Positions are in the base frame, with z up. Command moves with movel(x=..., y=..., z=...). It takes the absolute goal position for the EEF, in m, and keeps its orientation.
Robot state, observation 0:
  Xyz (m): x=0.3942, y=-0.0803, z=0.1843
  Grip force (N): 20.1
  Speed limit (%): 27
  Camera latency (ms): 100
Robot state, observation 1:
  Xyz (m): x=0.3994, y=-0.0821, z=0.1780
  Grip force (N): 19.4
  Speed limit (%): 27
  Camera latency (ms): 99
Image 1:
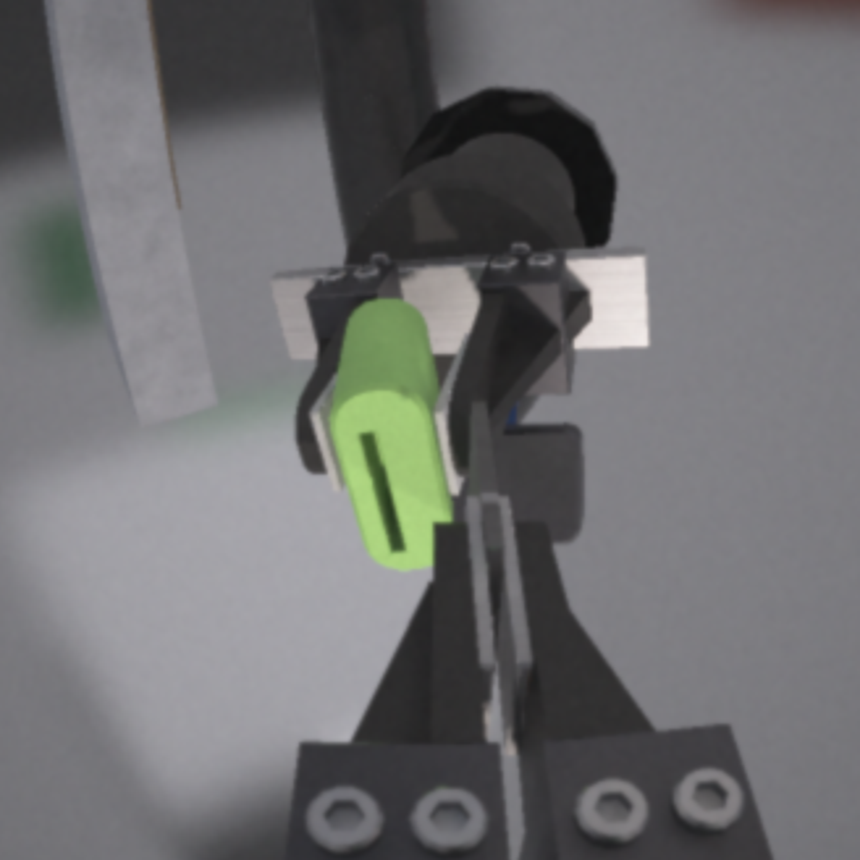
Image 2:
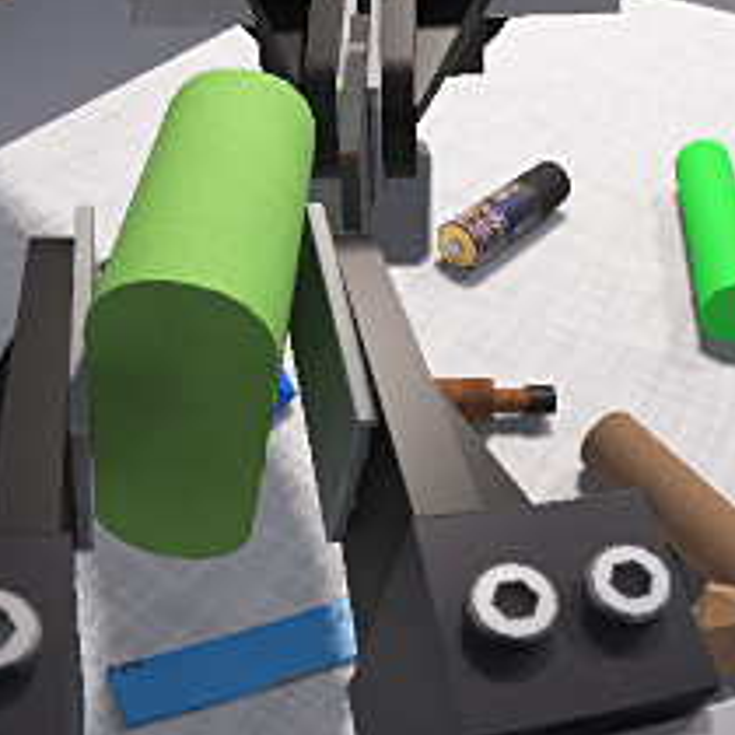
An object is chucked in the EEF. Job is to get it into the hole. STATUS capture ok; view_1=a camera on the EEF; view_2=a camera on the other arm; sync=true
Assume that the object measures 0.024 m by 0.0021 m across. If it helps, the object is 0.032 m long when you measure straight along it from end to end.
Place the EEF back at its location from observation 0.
movel(x=0.3942, y=-0.0803, z=0.1843)
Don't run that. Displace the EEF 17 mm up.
movel(x=0.3994, y=-0.0821, z=0.1950)
